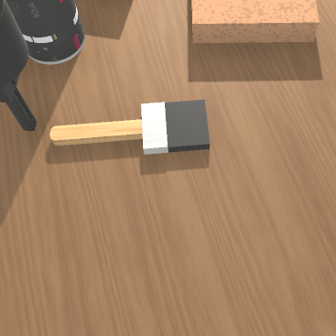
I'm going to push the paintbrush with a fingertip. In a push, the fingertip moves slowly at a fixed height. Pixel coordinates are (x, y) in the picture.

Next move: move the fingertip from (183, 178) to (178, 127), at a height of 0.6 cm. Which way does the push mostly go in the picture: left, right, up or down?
up

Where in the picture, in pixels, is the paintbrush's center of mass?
(148, 128)

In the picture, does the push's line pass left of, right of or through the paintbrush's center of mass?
Right of it

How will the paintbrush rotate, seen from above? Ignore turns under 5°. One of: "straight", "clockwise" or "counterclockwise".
counterclockwise
